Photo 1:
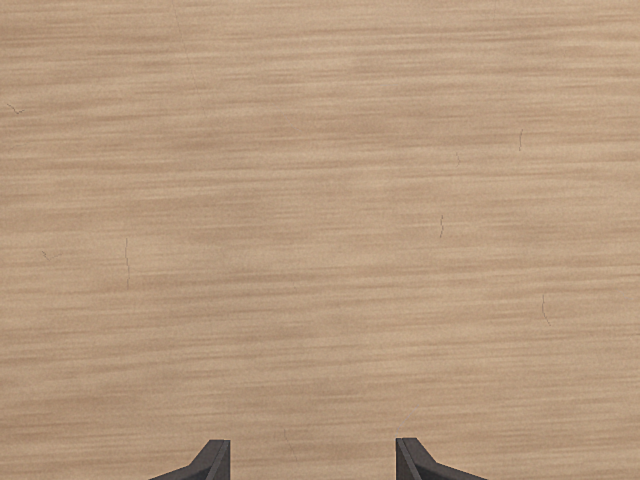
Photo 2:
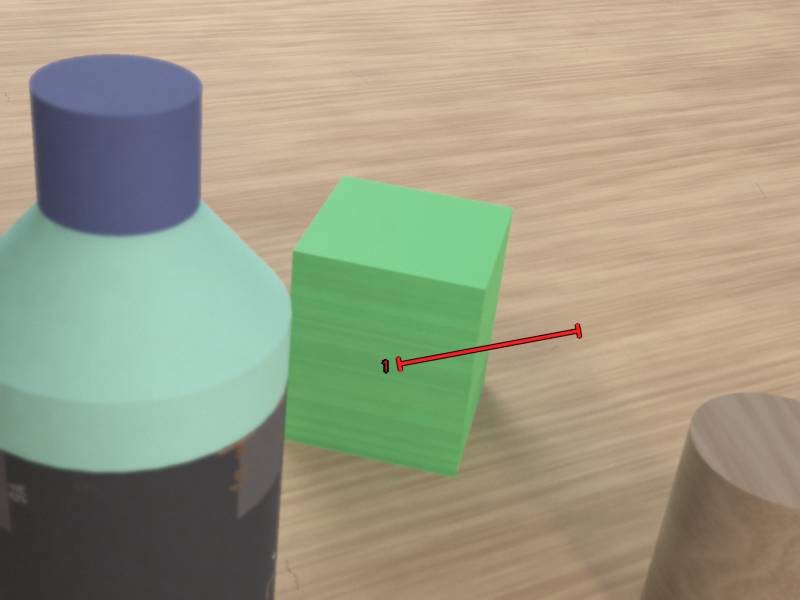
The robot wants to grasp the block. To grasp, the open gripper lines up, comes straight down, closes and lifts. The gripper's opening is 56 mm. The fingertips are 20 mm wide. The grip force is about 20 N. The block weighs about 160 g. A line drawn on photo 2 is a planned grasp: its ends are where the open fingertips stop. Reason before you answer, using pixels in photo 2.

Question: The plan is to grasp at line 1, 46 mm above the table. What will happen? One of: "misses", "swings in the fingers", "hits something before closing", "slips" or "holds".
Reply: Open fingertips: (399, 364) and (578, 330)
Way in: clear.
The fingers overlap it by 18 mm from their tips.
They meet a corner or a slope.
That's too steep for friction to hold.
Answer: slips
